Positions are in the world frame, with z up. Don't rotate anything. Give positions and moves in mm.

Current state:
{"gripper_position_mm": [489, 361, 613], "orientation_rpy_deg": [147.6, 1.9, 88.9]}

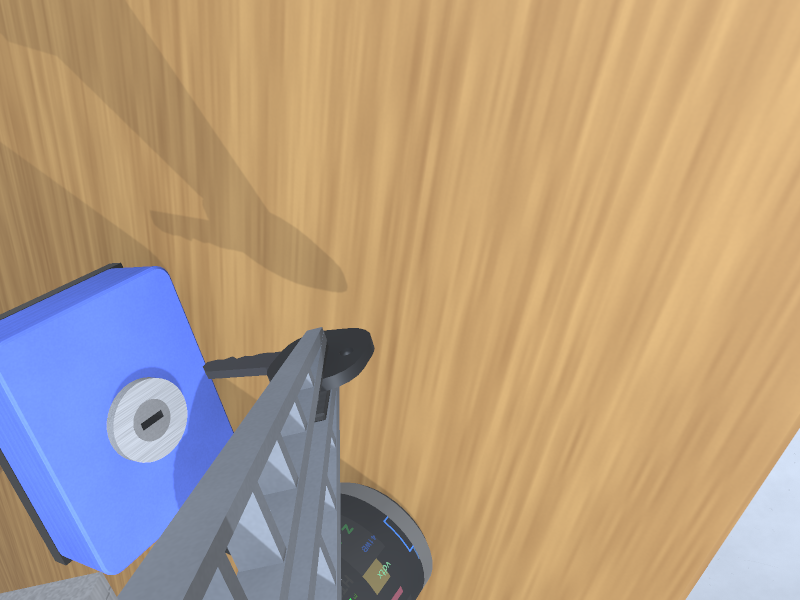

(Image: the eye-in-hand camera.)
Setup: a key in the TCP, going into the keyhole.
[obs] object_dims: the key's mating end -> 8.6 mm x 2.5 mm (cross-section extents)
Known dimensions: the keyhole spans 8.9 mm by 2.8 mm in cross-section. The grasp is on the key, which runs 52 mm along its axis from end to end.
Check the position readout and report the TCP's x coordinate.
489
